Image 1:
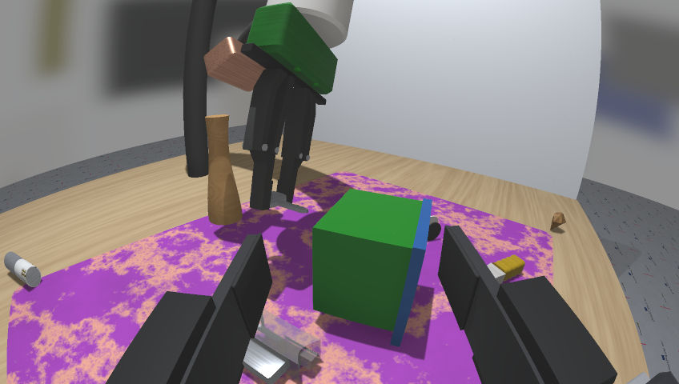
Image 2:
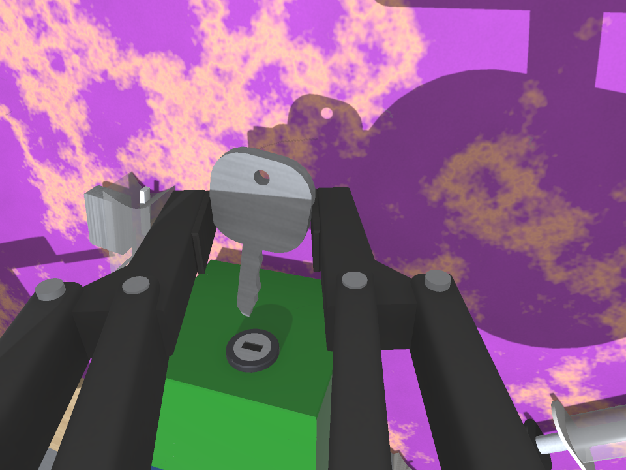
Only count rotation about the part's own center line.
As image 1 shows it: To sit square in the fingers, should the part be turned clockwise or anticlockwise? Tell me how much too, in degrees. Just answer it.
Clockwise, 16°
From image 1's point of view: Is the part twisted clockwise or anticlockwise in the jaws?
Anticlockwise
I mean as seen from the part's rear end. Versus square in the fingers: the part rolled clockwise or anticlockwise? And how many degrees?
Clockwise, 16°
